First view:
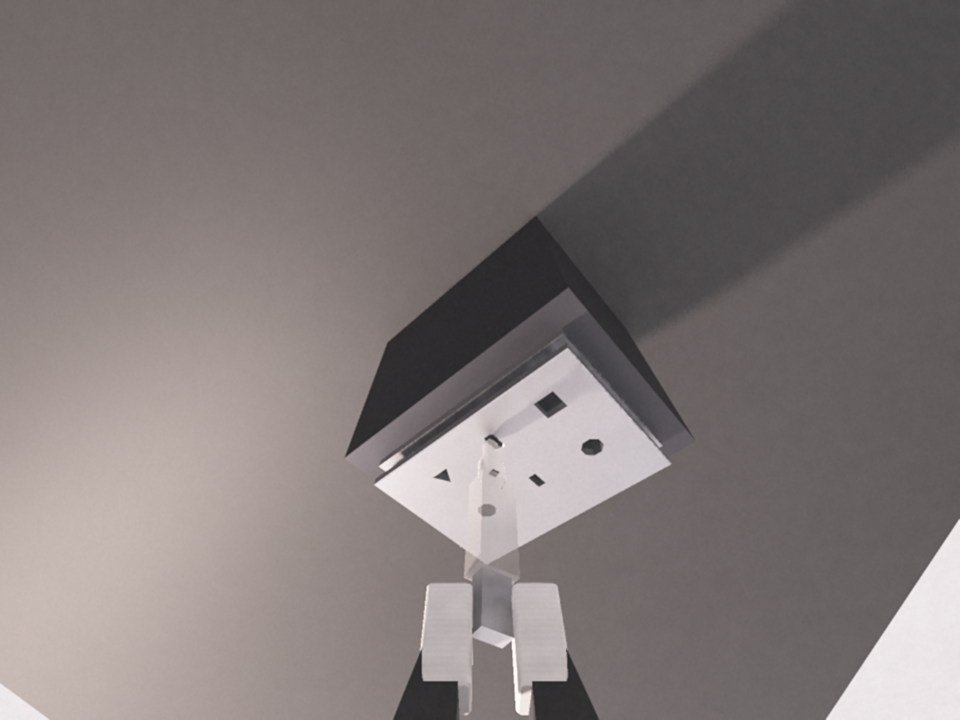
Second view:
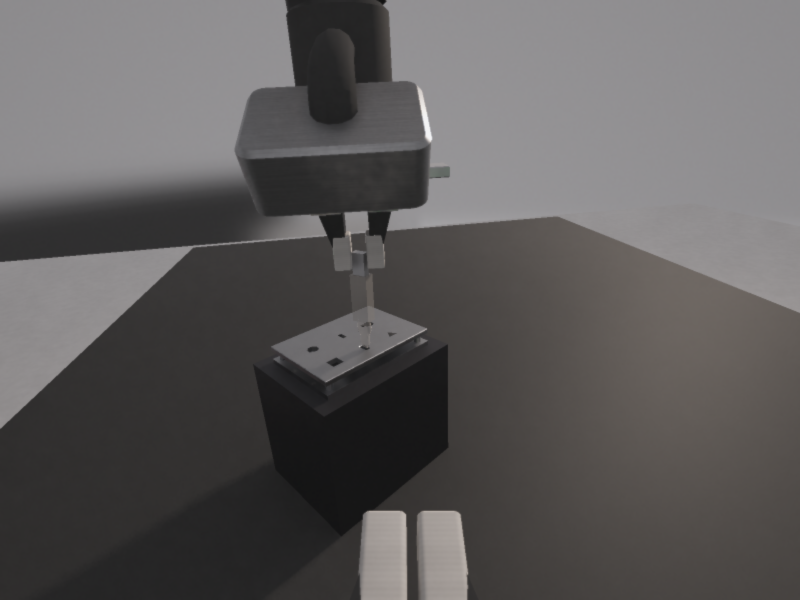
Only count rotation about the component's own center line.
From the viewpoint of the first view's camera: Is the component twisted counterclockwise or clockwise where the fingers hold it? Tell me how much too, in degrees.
clockwise, 31°

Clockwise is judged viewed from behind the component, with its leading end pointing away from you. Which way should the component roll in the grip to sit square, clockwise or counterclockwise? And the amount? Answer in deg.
counterclockwise, 31°
